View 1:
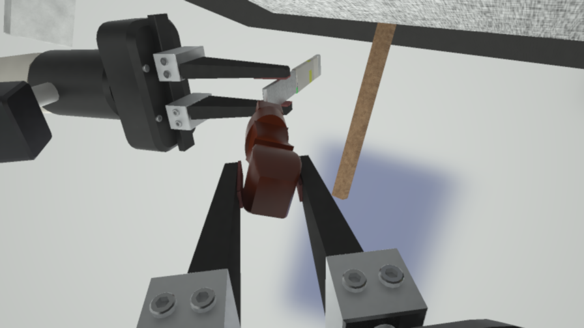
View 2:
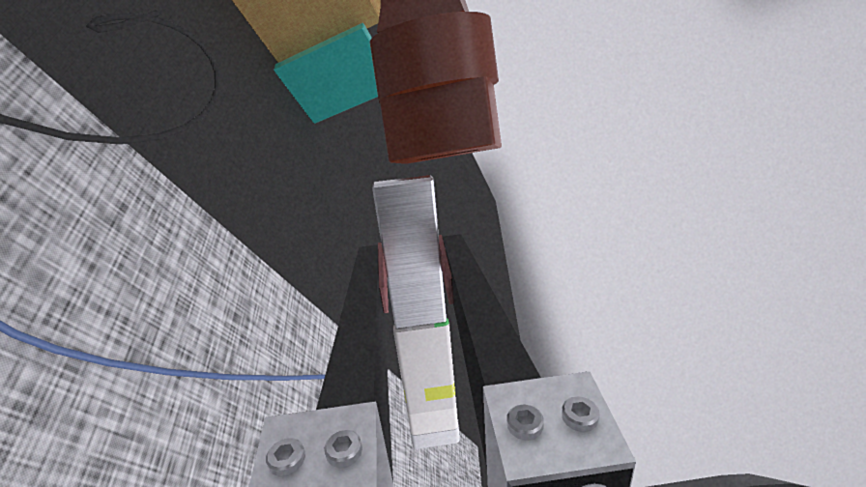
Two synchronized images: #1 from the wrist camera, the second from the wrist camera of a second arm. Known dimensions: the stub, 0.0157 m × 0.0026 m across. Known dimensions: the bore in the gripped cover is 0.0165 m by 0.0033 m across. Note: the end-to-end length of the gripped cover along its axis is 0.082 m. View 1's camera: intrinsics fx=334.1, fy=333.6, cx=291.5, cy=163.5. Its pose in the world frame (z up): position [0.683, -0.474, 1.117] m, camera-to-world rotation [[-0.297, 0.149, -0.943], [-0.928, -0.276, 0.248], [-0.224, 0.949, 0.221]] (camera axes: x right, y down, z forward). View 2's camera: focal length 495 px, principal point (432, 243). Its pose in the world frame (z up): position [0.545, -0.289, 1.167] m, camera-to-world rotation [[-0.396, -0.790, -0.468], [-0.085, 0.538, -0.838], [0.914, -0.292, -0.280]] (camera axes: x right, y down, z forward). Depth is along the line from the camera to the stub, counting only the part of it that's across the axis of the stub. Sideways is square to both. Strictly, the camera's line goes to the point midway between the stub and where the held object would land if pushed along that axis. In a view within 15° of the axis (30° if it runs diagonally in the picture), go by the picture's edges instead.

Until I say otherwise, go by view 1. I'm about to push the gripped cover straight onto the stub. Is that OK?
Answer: Not yet. Tilt the gripped cover's tail end 14 degrees toward the top of the picture and 23 degrees further from the camera, pivoting on its leading end. Turn it 18 degrees anticlockwise, as seen from its tail end. Shift the gripped cover 10 mm toward the top of the picture and 6 mm nearer to the camera. Then push it straight on.
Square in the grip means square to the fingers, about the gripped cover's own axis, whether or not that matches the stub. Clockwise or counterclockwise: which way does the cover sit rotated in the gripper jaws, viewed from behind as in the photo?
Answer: Clockwise
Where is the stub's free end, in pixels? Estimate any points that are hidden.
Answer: (265, 101)
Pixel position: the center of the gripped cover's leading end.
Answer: (264, 124)
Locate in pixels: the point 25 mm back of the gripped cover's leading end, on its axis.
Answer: (266, 140)
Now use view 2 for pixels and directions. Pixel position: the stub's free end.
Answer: (402, 179)
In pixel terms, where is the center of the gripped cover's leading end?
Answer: (446, 155)
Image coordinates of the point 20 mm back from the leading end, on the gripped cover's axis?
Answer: (435, 74)
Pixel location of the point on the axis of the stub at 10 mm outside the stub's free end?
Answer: (397, 142)
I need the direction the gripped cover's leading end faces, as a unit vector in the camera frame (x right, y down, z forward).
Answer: [0.14, 0.99, 0.09]
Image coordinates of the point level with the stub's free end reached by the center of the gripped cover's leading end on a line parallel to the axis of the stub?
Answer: (447, 172)
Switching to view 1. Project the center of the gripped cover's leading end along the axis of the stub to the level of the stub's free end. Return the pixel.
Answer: (268, 121)
